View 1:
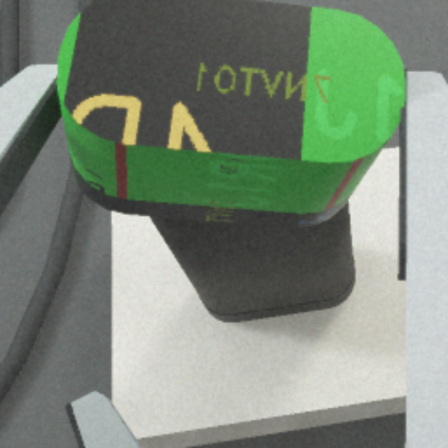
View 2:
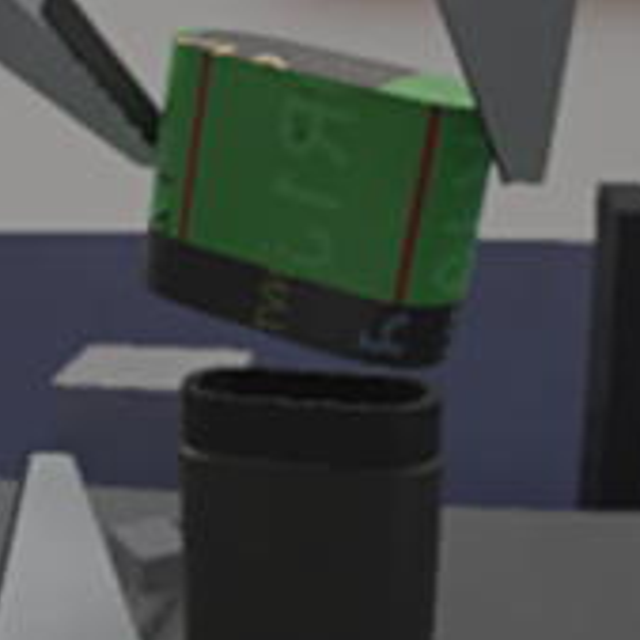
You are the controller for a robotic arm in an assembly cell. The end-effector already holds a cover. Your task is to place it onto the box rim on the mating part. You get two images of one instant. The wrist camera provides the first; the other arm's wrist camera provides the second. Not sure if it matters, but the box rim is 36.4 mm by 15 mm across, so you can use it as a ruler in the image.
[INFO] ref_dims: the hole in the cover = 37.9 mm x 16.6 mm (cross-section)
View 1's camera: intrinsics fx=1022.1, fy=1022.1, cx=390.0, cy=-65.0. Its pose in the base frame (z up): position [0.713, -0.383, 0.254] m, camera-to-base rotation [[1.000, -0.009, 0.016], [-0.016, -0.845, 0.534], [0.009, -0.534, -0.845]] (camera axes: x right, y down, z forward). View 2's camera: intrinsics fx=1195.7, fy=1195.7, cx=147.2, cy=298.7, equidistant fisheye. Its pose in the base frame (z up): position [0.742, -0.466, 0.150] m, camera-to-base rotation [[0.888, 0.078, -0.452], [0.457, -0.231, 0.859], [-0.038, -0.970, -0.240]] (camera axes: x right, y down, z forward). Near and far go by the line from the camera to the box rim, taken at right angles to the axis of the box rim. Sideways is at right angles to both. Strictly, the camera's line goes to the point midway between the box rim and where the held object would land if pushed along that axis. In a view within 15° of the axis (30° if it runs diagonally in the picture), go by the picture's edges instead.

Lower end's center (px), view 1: [218, 153]
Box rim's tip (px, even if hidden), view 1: [225, 121]
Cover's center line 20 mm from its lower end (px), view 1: [229, 106]
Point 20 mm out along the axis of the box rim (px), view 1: [207, 68]
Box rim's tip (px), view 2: [310, 386]
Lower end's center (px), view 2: [293, 310]
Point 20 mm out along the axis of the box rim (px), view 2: [309, 241]
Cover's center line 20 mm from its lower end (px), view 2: [320, 157]
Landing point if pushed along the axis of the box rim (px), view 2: [293, 411]
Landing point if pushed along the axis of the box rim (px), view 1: [229, 183]

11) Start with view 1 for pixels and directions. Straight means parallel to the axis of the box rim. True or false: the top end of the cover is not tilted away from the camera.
True

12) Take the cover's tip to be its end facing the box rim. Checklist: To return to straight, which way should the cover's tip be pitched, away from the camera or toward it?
The tip should be pitched 7° toward the camera.

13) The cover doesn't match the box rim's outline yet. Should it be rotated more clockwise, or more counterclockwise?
It should be rotated more counterclockwise.

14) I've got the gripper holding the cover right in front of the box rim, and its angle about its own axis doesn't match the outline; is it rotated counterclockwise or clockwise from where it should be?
It's rotated 10° clockwise from where it should be.

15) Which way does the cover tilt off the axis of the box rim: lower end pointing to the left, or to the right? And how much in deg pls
10° left

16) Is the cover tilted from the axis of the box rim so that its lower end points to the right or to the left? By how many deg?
10° left

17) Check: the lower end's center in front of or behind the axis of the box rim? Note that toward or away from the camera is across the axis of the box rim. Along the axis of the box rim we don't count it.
In front

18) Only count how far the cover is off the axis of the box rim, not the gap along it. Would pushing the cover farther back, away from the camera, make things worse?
No

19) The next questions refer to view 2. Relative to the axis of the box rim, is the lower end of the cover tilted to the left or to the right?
Left

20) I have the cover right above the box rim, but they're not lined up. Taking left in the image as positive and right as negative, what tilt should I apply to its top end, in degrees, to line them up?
10°

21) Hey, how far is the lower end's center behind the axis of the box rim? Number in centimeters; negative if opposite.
-1.02

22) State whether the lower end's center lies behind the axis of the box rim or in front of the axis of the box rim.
In front
